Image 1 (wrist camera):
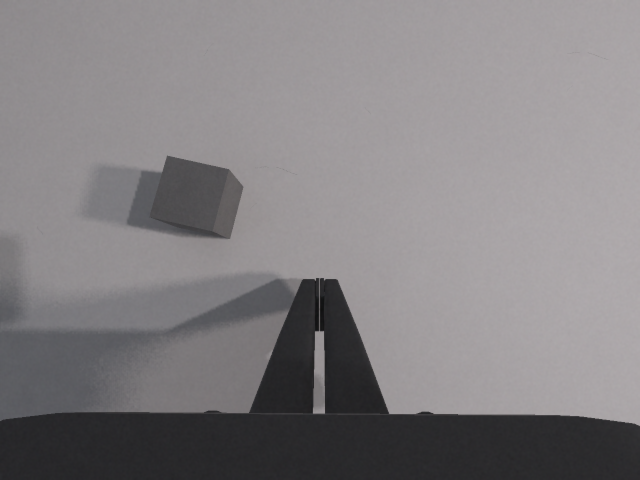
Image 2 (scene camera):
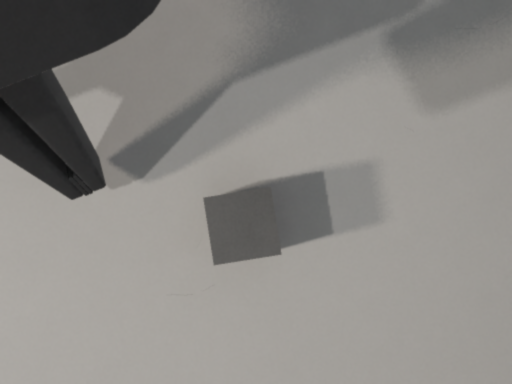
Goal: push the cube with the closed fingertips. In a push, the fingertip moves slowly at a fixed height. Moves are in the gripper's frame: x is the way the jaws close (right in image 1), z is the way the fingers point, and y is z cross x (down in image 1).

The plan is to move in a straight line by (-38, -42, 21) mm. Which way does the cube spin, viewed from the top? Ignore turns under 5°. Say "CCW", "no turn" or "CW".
CCW

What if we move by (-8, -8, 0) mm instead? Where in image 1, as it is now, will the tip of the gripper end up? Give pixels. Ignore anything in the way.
(299, 277)

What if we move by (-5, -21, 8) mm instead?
(307, 240)

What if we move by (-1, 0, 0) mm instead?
(316, 294)

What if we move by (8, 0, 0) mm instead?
(339, 294)
